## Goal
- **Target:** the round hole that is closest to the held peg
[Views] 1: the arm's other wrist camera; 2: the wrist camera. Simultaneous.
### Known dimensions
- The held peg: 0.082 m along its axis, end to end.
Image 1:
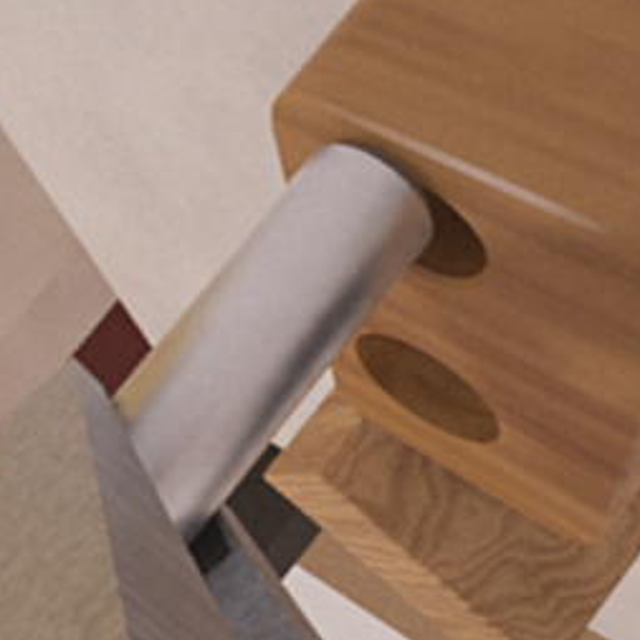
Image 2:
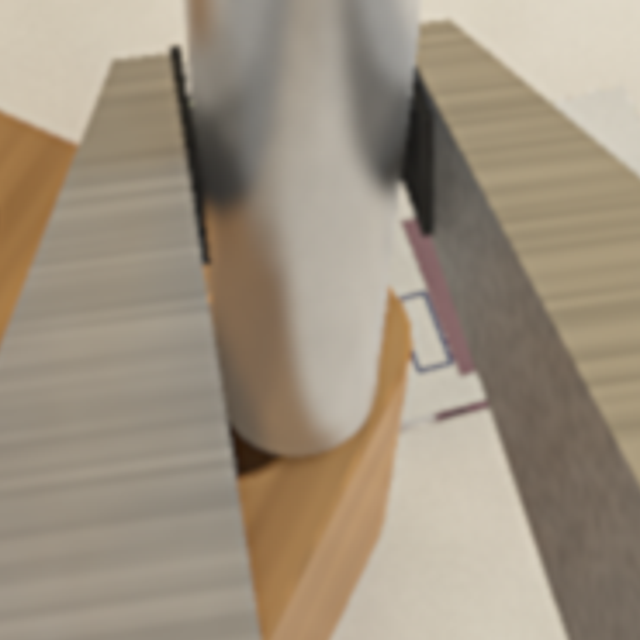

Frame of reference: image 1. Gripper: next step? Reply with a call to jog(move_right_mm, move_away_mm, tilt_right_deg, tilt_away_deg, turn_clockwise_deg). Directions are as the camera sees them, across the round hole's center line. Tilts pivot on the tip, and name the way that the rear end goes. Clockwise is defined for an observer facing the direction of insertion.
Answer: jog(5.5, 4.3, 0, 0, 0)
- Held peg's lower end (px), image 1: x=382, y=183
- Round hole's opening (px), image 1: x=413, y=230
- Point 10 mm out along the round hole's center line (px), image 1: x=356, y=302
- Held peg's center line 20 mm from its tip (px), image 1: x=261, y=333
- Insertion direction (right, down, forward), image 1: [0.63, -0.77, 0.11]
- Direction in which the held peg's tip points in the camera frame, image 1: [0.63, -0.77, 0.11]
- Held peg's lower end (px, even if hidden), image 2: x=296, y=389
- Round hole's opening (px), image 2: x=220, y=391
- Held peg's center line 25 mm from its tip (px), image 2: x=297, y=256
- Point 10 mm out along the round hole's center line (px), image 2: x=216, y=343
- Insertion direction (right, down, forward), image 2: [0.01, 0.58, 0.82]
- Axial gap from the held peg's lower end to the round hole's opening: 0.2 mm
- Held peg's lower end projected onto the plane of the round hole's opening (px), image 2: x=296, y=389
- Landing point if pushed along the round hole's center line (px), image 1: x=383, y=182
